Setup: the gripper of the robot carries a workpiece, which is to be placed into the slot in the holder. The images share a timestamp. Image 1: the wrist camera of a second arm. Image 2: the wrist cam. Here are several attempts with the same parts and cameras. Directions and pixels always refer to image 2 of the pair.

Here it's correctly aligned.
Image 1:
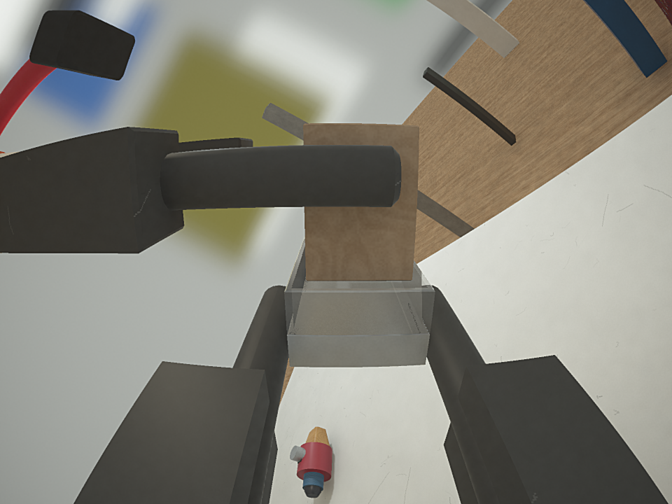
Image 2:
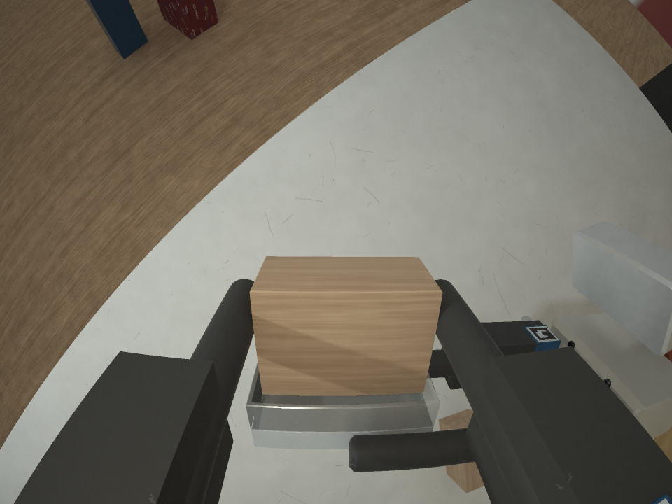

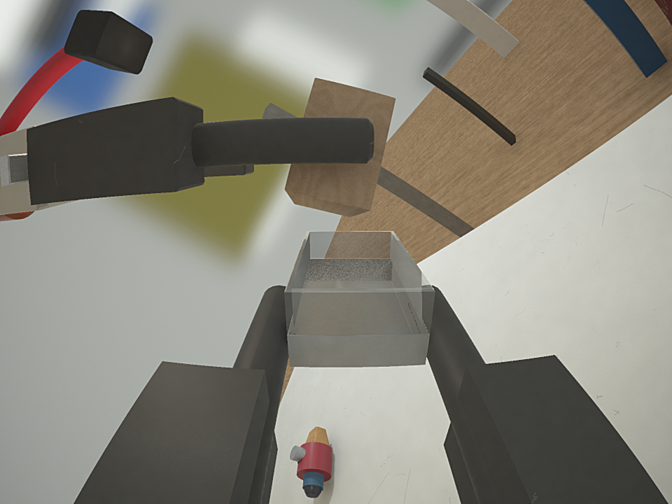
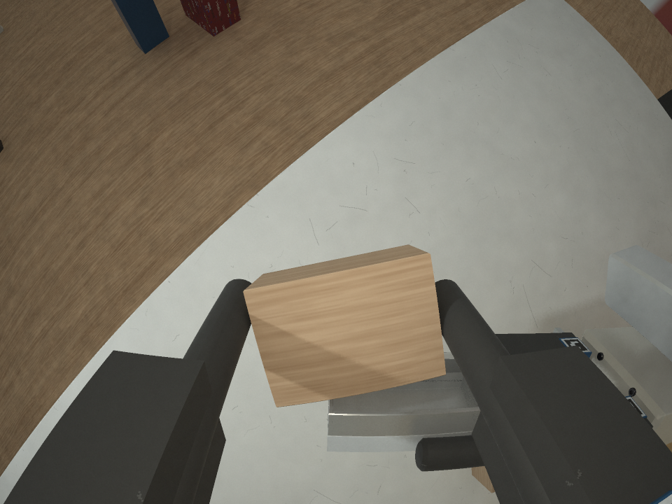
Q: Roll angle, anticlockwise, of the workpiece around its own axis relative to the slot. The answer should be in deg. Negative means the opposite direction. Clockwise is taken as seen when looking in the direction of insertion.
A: 2
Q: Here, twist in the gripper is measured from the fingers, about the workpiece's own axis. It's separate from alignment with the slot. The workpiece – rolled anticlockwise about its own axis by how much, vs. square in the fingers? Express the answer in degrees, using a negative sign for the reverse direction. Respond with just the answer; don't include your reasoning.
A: -1
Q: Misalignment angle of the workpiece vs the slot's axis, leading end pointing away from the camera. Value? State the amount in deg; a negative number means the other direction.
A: -11
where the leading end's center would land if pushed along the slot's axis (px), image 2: (356, 398)

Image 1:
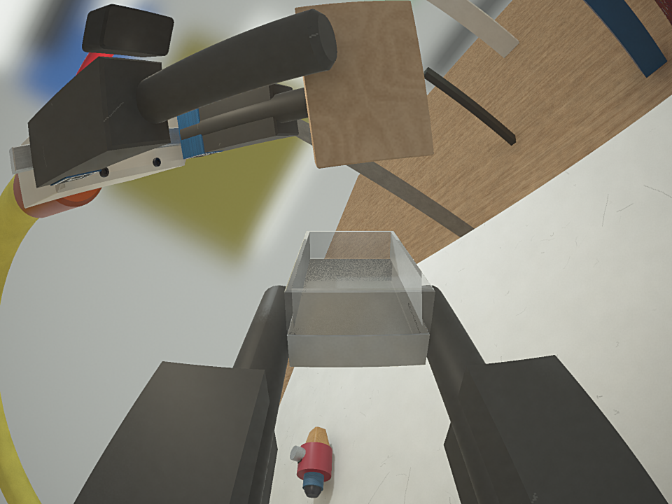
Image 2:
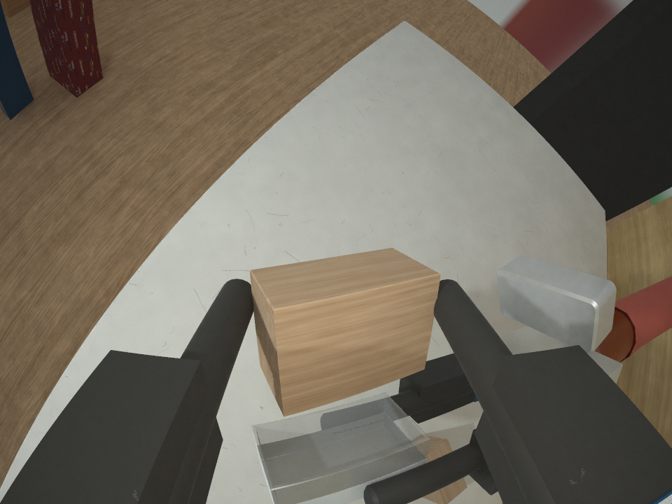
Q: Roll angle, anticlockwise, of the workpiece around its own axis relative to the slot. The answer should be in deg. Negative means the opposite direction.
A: 4
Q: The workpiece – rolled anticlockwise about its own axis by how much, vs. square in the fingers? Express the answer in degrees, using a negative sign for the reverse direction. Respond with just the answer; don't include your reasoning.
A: 24
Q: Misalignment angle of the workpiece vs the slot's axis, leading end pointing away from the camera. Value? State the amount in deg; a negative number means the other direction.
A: 7
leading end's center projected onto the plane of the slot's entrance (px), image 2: (344, 431)
